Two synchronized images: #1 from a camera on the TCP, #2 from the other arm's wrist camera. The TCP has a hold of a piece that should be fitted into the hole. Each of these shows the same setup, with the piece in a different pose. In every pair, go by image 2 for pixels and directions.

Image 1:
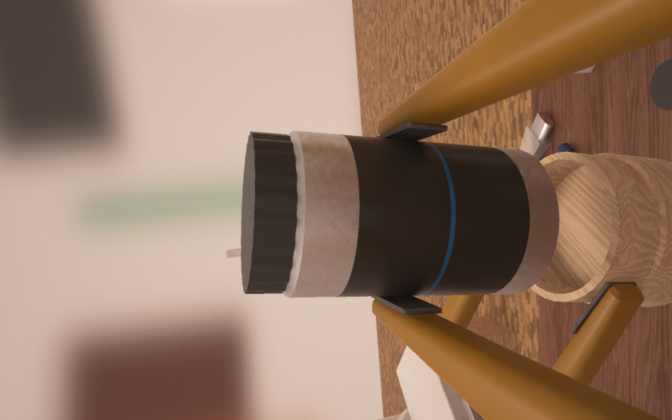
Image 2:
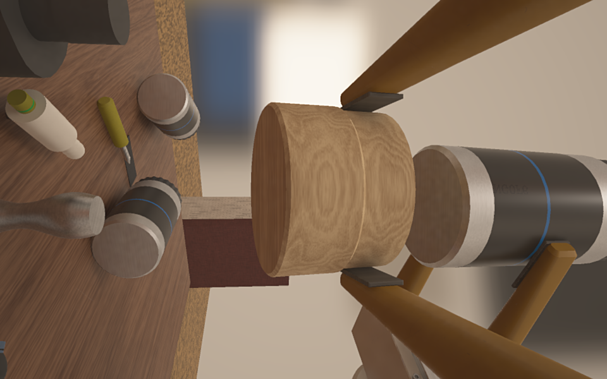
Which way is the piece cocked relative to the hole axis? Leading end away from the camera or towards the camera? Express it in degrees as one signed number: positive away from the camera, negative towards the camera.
+0.8
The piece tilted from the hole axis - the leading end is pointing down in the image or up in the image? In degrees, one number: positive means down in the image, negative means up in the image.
-1.8
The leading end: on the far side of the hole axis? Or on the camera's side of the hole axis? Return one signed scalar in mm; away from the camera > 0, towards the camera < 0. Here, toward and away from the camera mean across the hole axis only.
+6.5
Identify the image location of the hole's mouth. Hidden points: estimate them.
(373, 189)
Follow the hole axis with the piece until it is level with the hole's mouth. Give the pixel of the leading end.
(366, 206)

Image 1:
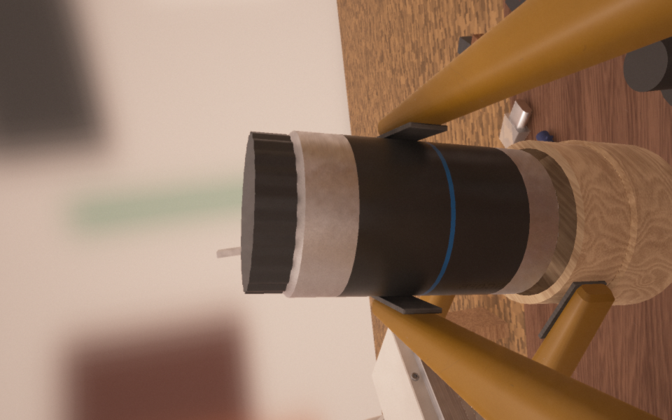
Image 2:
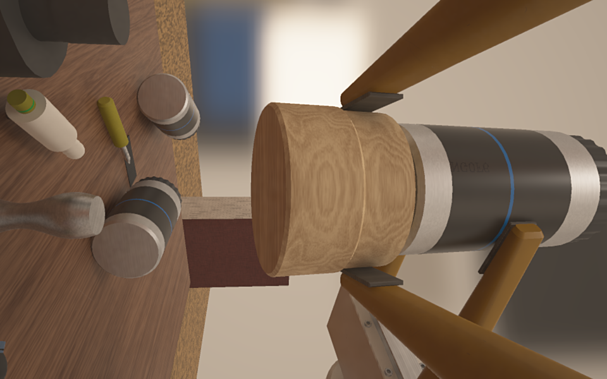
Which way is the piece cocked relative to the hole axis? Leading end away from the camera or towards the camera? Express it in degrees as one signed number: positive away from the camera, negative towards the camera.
-0.3
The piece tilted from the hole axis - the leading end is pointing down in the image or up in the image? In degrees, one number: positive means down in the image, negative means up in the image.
+0.2
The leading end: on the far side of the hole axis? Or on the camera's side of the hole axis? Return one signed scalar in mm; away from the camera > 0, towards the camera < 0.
-0.1
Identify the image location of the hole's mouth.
(373, 189)
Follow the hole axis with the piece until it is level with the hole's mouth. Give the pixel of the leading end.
(373, 189)

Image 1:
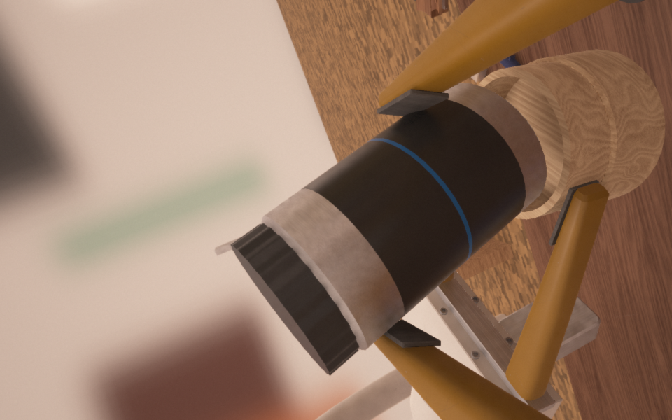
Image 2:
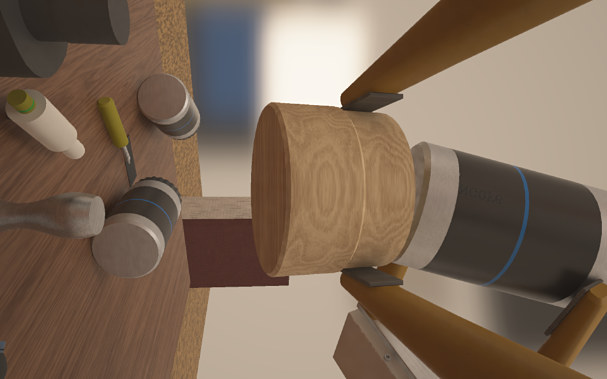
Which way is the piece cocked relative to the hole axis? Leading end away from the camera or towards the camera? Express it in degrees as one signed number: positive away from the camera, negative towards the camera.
+15.9
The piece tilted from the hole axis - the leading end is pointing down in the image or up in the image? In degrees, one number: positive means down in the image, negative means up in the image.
-15.1
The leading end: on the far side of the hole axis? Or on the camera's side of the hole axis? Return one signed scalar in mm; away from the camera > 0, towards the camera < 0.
+7.1
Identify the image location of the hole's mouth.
(373, 189)
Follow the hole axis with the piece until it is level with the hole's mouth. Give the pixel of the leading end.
(365, 200)

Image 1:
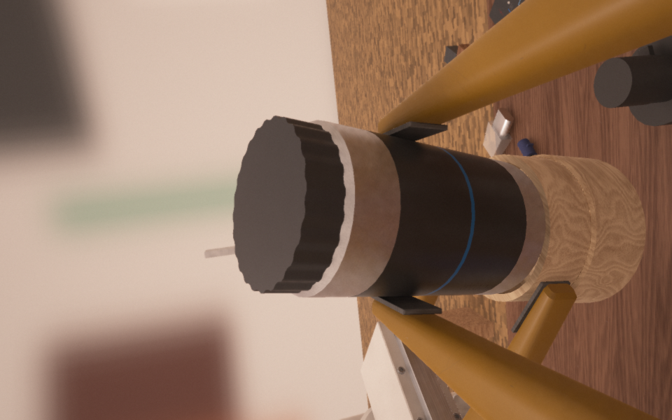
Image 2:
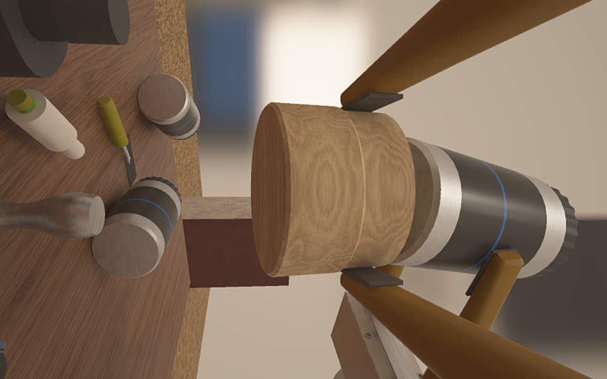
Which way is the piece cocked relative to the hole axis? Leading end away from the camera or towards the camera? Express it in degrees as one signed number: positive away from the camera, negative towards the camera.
-12.0
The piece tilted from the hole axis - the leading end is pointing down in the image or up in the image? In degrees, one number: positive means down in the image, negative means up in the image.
-10.0
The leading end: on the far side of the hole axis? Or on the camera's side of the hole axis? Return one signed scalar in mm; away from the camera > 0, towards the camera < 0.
+3.3
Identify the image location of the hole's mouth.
(373, 189)
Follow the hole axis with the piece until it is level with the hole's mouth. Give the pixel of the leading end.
(369, 198)

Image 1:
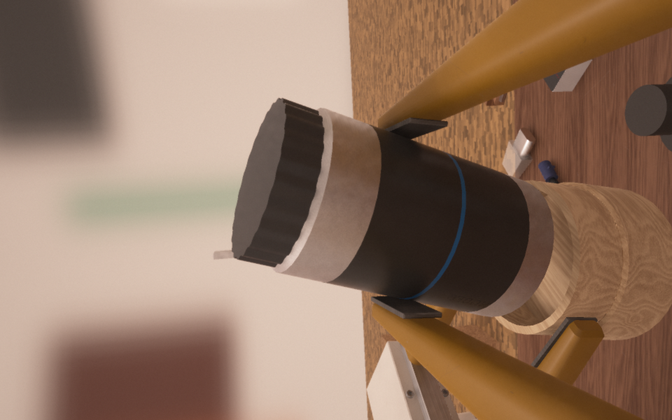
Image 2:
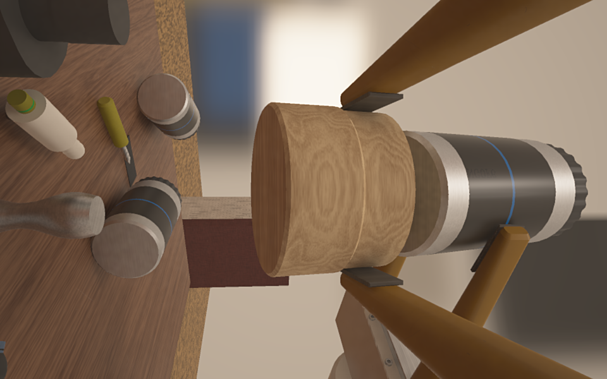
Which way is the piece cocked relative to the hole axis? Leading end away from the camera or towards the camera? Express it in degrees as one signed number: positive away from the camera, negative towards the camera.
-10.8
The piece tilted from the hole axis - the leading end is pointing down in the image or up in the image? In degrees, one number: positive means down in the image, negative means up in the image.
+0.7
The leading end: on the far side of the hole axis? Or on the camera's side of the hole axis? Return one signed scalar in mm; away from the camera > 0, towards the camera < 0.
+5.2
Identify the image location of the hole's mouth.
(373, 189)
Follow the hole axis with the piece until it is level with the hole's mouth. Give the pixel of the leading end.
(367, 193)
